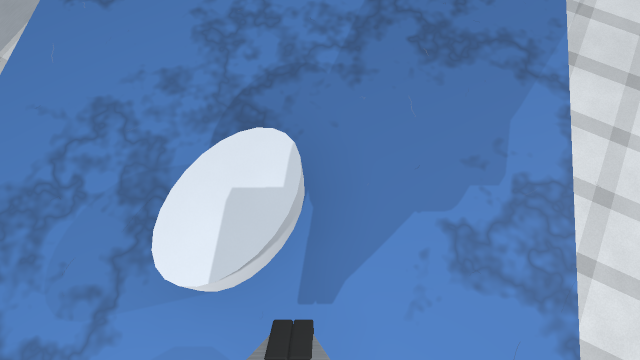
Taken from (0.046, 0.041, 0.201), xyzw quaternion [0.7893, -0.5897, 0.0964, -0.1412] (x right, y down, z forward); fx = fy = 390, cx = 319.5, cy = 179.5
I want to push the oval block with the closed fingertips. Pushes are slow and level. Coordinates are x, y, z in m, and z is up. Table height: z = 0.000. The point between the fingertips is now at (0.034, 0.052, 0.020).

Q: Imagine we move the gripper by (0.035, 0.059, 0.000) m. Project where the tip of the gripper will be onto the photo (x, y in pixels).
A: (199, 224)

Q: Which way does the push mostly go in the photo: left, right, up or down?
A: up

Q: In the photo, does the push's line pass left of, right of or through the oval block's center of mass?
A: Left of it

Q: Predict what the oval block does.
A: It slides, and turns clockwise by about 40° (seen from above).
